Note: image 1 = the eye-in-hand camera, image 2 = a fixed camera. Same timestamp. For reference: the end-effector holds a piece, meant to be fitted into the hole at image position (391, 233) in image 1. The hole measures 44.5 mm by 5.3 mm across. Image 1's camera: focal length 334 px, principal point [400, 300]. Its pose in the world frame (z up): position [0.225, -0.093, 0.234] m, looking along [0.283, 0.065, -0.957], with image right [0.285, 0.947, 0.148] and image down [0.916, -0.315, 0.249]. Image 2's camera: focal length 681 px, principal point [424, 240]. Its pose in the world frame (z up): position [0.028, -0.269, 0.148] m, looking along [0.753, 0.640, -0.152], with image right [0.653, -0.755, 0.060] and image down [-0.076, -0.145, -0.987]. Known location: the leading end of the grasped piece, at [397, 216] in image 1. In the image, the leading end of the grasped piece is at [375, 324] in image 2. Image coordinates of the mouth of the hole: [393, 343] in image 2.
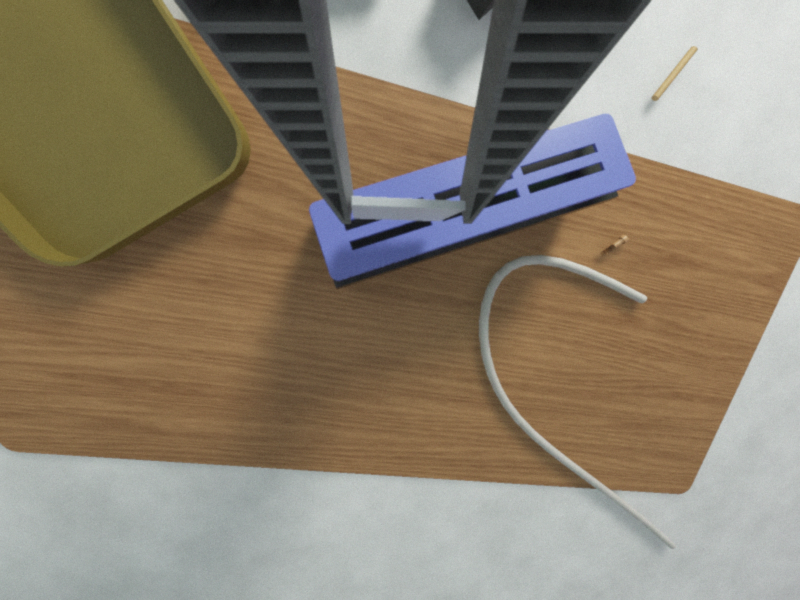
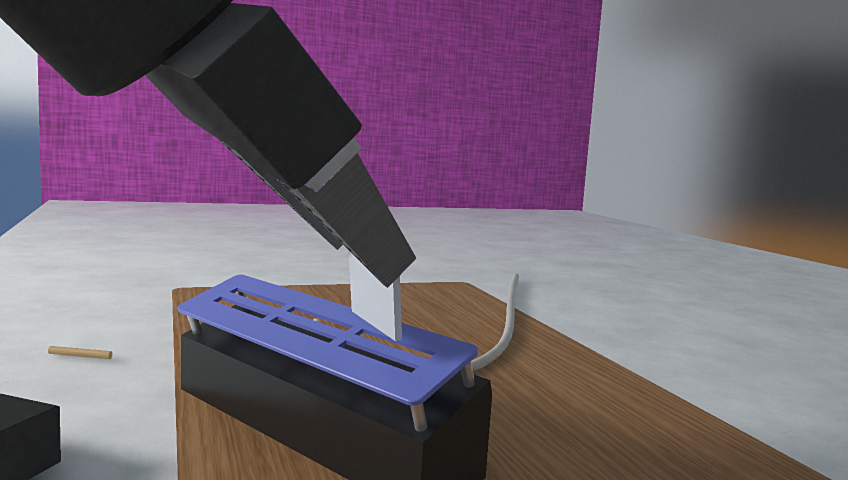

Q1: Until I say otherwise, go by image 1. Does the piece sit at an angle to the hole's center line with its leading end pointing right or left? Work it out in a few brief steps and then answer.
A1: Leading end at [397, 216]
30 mm back along its center line: [405, 208]
If it were straight, that would be at [399, 193]
The difference has a component of 6.6 px right
At about 2.47 px/mm, that's 6.6 / 2.47 = 2.7 mm
Its rear end leans asin(2.7 / 30) = 5° that way, so its leading end points left
Final answer: left
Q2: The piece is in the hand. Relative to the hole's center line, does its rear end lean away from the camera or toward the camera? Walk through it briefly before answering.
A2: Leading end at [397, 216]
30 mm back along its center line: [405, 208]
If it were straight, that would be at [399, 193]
The difference has a component of 13.6 px toward the camera
At about 2.41 px/mm, that's 13.6 / 2.41 = 5.6 mm
Its rear end leans asin(5.6 / 30) = 11° that way, so its leading end points away from the camera
Final answer: toward
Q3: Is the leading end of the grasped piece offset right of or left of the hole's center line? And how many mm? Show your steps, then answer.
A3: Leading end at [397, 216], hole at [391, 233]
Gap along the axis ≈ 10.6 mm
Pushed straight in, it lands at [396, 223]
Its miss has a component of 4.0 px right
Scale that way ≈ 1.91 px/mm
Offset = 4.0 / 1.91 = 2.1 mm
Final answer: right, 2.1 mm
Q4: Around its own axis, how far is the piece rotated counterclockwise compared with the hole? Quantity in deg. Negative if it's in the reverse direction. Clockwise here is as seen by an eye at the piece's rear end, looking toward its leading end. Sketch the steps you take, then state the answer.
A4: Across its leading end, its midline runs from [353, 215] to [439, 218]
Matched to the hole, that would run from [356, 229] to [437, 204]
So it's rolled about 19° clockwise
Final answer: -19
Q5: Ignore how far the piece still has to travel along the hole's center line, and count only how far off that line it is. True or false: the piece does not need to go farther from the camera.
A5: True
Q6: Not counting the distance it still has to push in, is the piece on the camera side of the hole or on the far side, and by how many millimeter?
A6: On the far side, 5.6 mm.
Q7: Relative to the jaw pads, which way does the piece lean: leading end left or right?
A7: left
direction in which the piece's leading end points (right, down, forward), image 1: [-0.12, -0.13, 0.98]
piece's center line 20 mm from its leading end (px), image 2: [373, 280]
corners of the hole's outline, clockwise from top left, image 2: [354, 334], [362, 328], [436, 352], [428, 359]
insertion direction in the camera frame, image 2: [0.16, 0.91, 0.39]
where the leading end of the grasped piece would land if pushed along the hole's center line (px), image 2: [380, 345]
